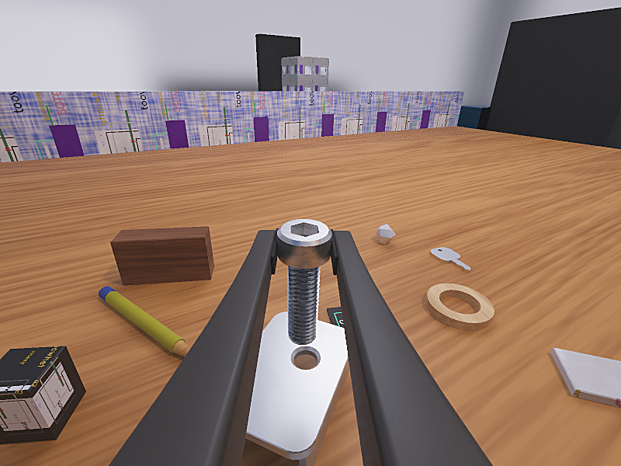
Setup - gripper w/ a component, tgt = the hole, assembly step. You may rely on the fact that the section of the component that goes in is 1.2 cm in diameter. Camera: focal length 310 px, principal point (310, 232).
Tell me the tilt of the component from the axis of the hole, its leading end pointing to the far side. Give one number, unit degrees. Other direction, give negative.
+2
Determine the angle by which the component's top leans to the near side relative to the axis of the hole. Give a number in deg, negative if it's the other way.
+2
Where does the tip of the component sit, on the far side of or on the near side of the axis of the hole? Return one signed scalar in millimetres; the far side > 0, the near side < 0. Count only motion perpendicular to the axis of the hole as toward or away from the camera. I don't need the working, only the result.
-17.4
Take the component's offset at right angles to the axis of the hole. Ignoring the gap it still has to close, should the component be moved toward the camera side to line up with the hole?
No
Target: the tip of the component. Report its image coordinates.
(302, 334)
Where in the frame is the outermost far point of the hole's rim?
(305, 348)
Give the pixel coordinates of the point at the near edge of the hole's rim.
(305, 367)
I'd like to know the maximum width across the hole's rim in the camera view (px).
24
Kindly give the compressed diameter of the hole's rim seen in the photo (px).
19
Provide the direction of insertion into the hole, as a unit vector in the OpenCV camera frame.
[-0.02, 0.90, 0.44]
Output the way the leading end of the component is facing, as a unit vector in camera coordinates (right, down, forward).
[-0.03, 0.88, 0.47]
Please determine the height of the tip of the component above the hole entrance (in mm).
32.2
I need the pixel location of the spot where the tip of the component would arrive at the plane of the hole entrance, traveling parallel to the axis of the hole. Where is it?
(301, 387)
